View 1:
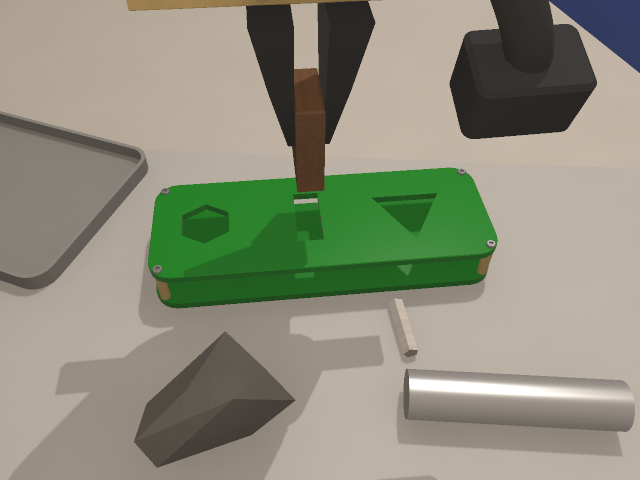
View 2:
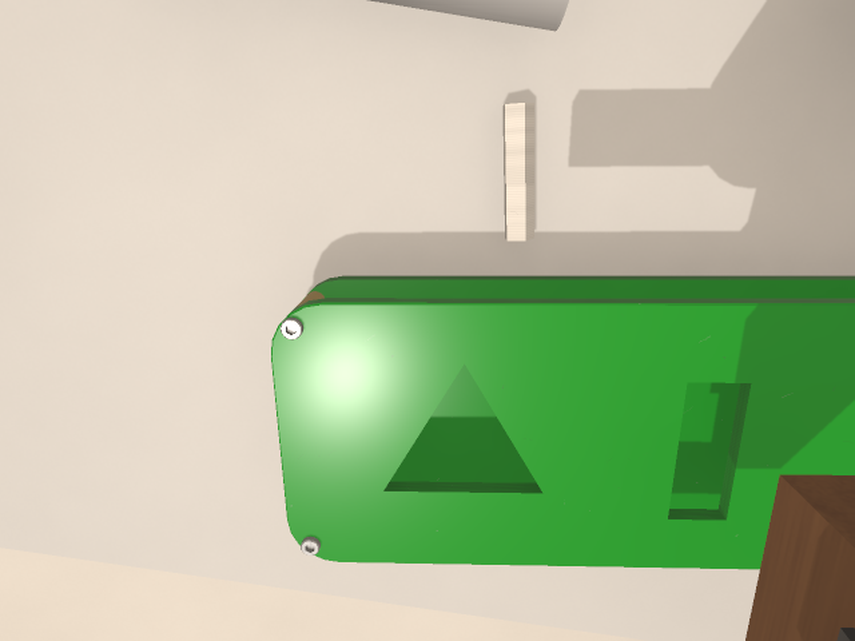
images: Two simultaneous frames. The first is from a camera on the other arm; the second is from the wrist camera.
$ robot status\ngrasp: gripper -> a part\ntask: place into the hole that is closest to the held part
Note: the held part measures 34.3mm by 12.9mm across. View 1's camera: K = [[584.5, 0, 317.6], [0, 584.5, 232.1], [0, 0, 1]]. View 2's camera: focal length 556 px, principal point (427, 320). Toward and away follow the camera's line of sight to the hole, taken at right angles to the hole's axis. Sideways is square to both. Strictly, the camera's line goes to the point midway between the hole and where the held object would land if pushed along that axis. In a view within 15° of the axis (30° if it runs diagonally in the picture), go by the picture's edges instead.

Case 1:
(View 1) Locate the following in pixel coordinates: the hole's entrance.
(308, 216)

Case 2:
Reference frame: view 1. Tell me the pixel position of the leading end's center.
(307, 169)

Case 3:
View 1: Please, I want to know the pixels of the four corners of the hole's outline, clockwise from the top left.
(293, 194), (317, 192), (324, 239), (298, 241)

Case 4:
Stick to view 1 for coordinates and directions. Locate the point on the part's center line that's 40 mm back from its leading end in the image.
(306, 101)

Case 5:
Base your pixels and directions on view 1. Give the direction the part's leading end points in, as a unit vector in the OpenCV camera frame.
[0.00, 0.67, 0.74]

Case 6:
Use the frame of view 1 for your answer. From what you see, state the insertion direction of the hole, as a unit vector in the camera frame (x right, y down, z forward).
[-0.01, 0.67, 0.74]

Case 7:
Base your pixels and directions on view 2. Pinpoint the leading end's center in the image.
(797, 560)

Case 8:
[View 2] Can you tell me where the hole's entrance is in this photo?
(707, 454)

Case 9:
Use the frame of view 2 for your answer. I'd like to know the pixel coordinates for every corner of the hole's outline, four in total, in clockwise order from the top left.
(687, 382), (751, 383), (726, 520), (667, 519)

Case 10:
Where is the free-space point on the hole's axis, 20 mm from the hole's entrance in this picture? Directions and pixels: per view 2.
(754, 509)

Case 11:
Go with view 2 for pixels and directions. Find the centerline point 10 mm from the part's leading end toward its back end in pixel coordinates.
(837, 607)

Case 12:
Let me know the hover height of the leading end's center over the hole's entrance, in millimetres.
33.4 mm

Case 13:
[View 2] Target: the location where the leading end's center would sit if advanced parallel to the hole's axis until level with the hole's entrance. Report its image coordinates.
(708, 454)

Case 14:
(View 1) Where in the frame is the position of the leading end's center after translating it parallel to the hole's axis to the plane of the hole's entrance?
(307, 215)
